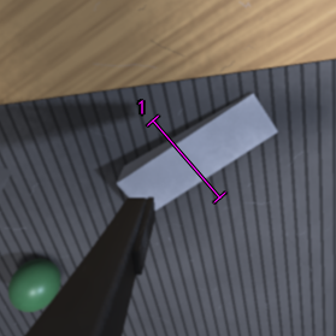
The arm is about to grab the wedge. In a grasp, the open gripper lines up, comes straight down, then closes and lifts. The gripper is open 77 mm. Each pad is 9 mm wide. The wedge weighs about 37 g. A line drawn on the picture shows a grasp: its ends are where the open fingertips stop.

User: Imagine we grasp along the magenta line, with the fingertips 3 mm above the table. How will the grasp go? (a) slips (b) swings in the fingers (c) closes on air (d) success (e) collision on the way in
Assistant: d
